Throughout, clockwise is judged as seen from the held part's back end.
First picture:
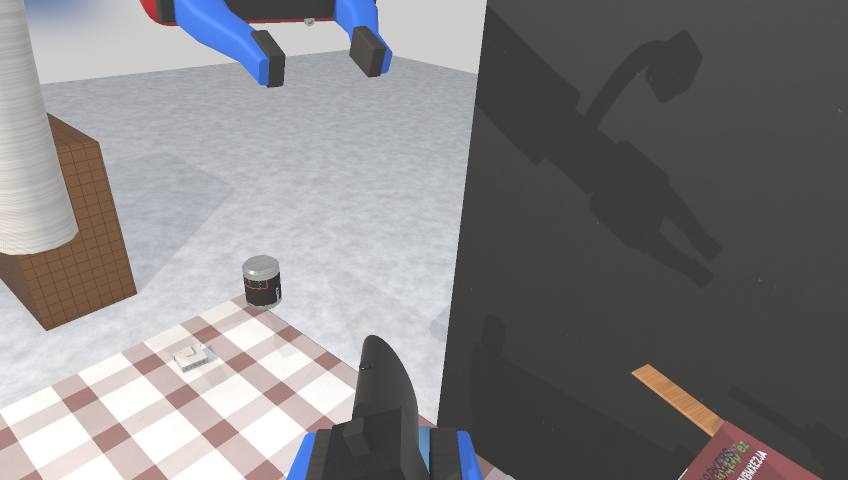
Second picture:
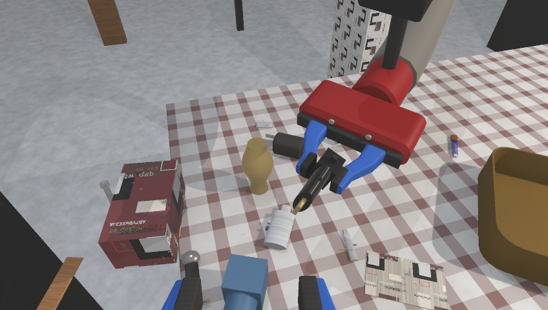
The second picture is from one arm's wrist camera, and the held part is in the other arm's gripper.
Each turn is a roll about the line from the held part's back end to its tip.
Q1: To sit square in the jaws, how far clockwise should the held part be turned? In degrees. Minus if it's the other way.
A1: 18
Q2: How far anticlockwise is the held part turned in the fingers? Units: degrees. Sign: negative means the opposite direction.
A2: 18
